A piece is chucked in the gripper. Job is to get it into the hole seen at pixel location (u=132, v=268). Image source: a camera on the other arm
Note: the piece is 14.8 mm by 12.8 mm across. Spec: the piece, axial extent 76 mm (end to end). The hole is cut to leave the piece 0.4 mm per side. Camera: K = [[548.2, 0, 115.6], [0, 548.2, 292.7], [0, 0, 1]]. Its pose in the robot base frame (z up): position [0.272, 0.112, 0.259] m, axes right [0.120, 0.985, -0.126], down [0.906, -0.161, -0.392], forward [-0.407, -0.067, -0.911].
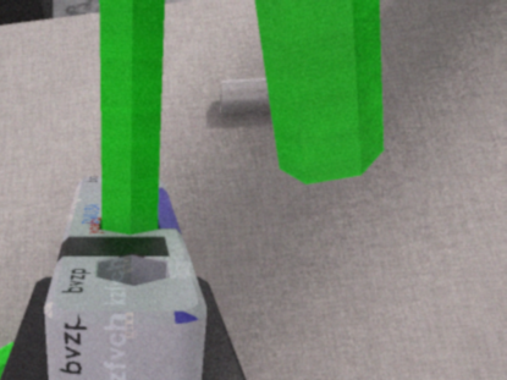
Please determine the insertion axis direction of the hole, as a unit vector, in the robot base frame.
[0.65, -0.17, -0.74]
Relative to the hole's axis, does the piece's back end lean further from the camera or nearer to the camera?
nearer
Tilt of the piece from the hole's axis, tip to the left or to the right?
right
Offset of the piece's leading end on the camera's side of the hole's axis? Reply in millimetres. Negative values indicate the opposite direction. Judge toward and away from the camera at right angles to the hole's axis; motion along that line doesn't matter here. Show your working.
Tip at [330, 159], hole at [132, 268]
Gap along the axis ≈ 22.9 mm
Pushed straight in, it lands at [307, 296]
Its miss has a component of 14.8 px nearer to the camera
Scale that way ≈ 2.2 px/mm
Offset = 14.8 / 2.2 = 6.7 mm
So: 6.7
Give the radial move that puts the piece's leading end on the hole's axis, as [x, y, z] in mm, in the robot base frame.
[-13.0, -28.7, -4.7]
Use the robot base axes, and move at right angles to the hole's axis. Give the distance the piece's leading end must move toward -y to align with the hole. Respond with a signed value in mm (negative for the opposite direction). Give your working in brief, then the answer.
Move to the right ≈ -31.1 mm, along [0.26, 0.96, 0.00]
Move further from the camera ≈ 6.7 mm, along [-0.71, 0.20, -0.67]
y: -31.1 × 0.96 + 6.7 × 0.2 = -28.5 mm
So: 28.5
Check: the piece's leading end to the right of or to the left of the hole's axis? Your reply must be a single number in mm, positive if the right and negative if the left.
31.1
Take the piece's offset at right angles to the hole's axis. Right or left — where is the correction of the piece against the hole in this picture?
Left
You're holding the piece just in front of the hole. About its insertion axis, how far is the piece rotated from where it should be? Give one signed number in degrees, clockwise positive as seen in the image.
-15°
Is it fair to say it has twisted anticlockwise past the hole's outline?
Yes
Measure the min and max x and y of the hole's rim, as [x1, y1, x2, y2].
[96, 254, 169, 284]
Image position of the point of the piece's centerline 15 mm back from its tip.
[321, 59]
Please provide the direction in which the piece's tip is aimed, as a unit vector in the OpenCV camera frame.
[0.30, 0.77, 0.56]
